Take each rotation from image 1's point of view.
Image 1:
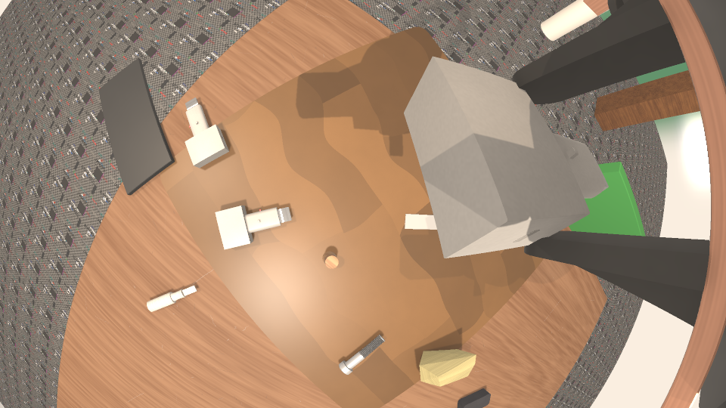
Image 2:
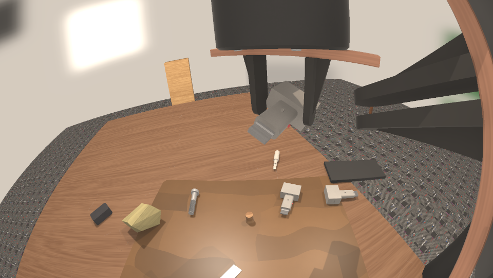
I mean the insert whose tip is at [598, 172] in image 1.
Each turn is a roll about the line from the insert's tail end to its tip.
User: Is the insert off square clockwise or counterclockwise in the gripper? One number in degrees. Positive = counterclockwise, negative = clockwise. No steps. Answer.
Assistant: 26
